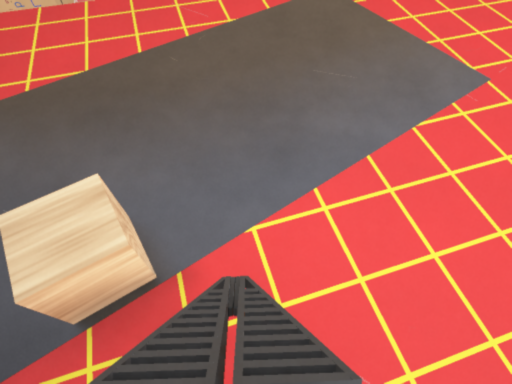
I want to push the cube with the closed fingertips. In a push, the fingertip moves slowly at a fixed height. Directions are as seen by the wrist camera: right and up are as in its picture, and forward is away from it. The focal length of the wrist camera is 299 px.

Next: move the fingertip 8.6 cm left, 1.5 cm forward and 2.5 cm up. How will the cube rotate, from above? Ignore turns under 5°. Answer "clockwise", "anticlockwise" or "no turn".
anticlockwise

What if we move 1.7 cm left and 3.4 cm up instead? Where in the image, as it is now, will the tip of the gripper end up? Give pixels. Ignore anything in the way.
[203, 213]
